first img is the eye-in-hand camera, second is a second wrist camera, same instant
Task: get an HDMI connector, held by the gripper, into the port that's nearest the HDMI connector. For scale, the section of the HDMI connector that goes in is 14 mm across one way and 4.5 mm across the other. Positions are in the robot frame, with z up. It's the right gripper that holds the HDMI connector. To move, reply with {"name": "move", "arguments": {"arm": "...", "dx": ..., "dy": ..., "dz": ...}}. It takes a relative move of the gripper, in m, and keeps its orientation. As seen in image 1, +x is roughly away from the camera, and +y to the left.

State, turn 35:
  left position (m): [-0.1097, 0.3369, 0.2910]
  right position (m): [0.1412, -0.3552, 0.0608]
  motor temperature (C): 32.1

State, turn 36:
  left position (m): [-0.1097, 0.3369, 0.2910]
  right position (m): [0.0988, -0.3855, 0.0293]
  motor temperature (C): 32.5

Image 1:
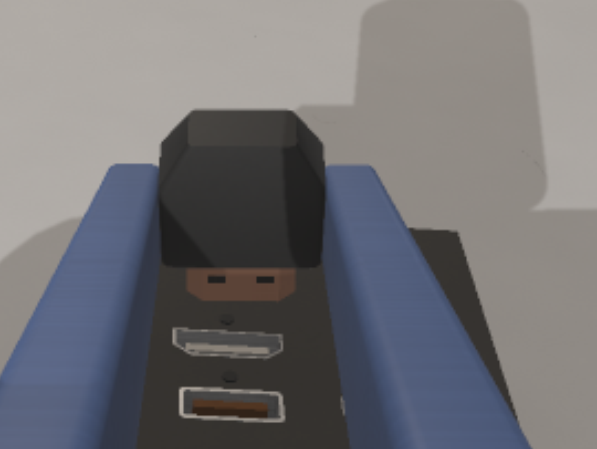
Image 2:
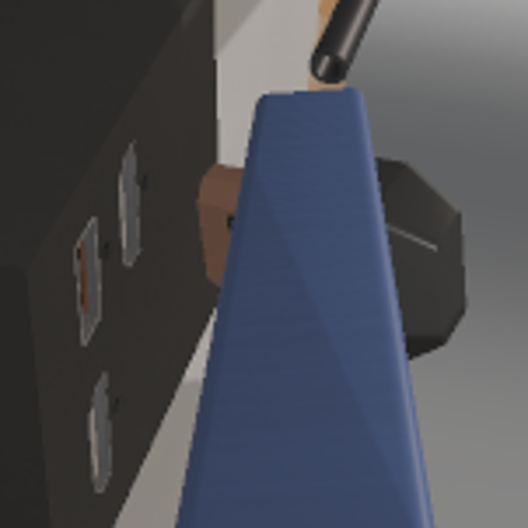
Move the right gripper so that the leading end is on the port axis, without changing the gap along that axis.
{"name": "move", "arguments": {"arm": "right", "dx": 0.0000, "dy": 0.0008, "dz": 0.0000}}

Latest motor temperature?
32.5 C
